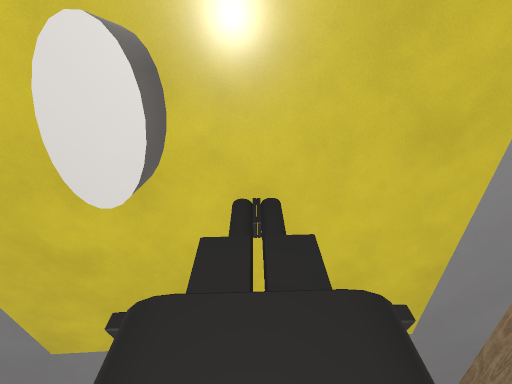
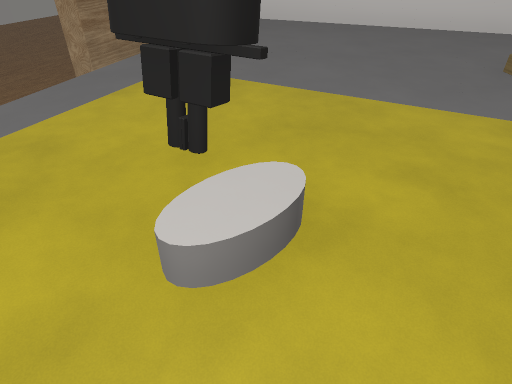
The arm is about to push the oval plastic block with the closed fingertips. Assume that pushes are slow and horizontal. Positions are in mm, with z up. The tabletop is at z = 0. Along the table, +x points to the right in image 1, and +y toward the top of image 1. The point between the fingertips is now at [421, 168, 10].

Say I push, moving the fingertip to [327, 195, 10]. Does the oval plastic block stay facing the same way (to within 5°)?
No

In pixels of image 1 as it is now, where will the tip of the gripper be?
[84, 165]

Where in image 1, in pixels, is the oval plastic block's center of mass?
[109, 124]
